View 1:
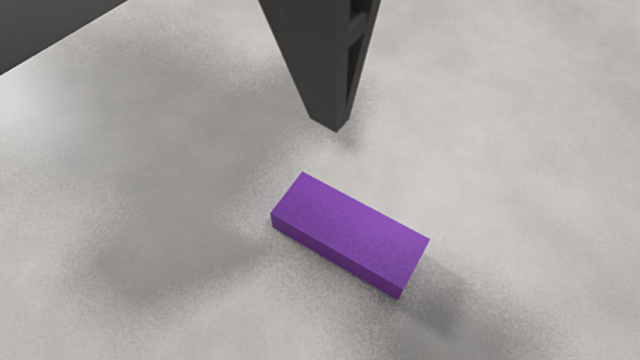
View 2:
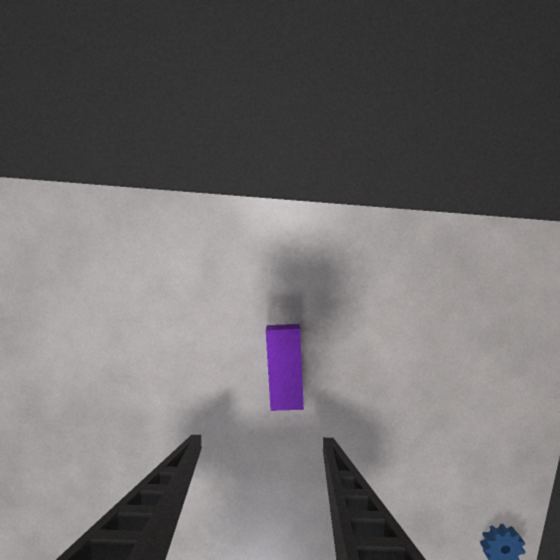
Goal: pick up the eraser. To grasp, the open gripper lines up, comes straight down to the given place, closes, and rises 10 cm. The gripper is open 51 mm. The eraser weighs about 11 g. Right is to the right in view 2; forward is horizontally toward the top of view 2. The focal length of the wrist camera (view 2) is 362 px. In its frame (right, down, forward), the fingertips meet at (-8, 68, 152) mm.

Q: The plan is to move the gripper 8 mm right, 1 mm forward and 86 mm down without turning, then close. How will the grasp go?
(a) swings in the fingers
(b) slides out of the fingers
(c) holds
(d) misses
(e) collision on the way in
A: c
